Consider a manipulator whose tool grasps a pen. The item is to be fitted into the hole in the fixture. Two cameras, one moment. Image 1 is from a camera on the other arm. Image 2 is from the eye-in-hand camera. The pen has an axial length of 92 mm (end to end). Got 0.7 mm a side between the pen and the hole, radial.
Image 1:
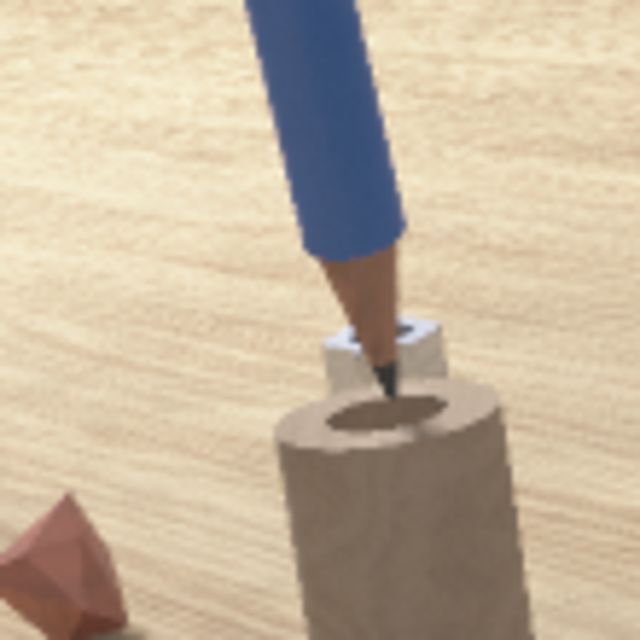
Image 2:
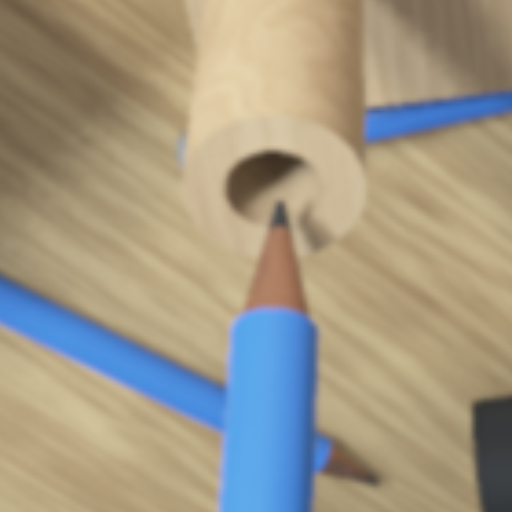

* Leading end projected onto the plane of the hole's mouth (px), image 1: [394, 414]
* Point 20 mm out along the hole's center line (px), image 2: [263, 345]
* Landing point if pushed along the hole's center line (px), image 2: [281, 193]
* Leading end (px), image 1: [392, 397]
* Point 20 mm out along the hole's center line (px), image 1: [344, 143]
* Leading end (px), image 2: [280, 202]
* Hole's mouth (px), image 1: [386, 413]
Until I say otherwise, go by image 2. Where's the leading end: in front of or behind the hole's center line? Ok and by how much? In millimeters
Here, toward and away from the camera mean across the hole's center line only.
0 mm
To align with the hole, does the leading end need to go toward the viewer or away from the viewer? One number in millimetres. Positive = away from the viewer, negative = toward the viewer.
0
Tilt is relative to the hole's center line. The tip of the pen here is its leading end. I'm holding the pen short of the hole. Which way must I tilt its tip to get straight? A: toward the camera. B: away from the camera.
B
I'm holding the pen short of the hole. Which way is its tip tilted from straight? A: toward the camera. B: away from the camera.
A
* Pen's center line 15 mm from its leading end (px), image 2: [274, 347]
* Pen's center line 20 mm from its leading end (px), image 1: [335, 151]
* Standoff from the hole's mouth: 1 mm
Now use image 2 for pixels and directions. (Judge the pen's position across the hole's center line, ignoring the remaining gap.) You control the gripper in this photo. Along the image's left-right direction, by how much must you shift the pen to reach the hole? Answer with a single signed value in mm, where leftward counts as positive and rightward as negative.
+1 mm
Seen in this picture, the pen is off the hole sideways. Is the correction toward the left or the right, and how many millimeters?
Toward the left, 1 mm
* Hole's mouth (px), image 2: [273, 189]
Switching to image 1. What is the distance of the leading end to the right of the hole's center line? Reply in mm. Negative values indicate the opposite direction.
+1
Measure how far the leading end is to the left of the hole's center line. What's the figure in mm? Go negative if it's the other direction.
-1
